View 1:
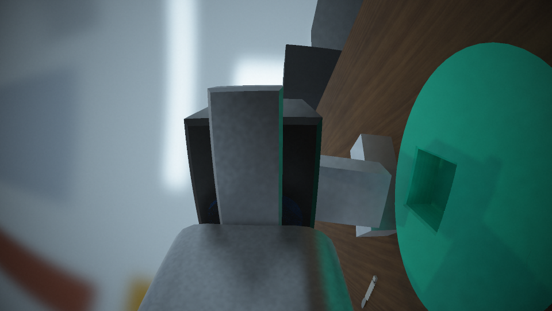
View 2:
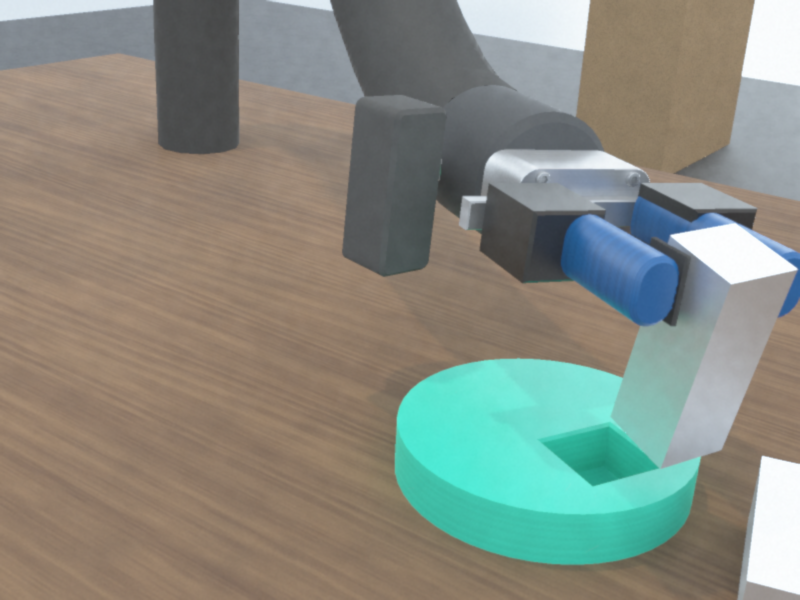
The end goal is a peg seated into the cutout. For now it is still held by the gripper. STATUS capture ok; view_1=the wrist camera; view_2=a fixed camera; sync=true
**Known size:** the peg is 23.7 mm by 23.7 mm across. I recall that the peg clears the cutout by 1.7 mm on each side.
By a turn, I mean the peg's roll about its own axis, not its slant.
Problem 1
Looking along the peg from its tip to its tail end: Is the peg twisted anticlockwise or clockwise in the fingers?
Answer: Clockwise

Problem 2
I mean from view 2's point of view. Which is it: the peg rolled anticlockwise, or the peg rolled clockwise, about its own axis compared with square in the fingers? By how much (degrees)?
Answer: 8° anticlockwise

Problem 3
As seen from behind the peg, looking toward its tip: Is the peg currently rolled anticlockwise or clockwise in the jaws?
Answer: Anticlockwise
